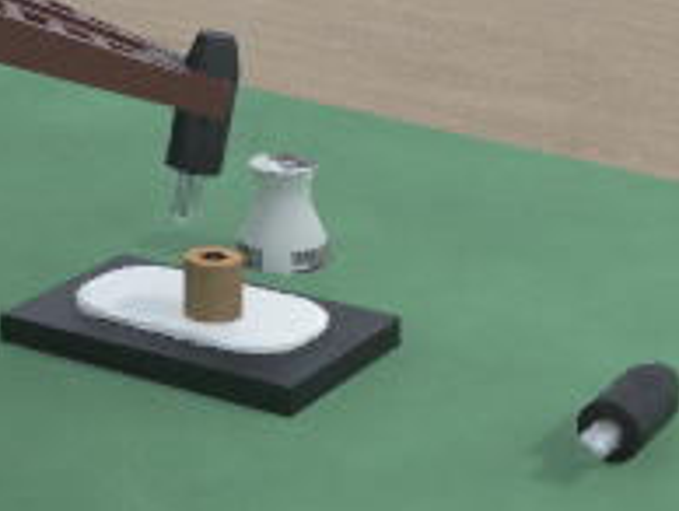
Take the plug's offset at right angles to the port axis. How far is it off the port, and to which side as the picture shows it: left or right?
6.1 mm to the left
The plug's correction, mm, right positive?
6.1 mm
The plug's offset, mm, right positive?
-6.1 mm
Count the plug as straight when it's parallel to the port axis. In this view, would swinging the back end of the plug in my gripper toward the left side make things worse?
No
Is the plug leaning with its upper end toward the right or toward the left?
Its upper end is leaning toward the right.
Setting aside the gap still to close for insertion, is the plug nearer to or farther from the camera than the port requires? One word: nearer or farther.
farther
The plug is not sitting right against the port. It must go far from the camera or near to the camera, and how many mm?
Near to the camera, by 4.5 mm.
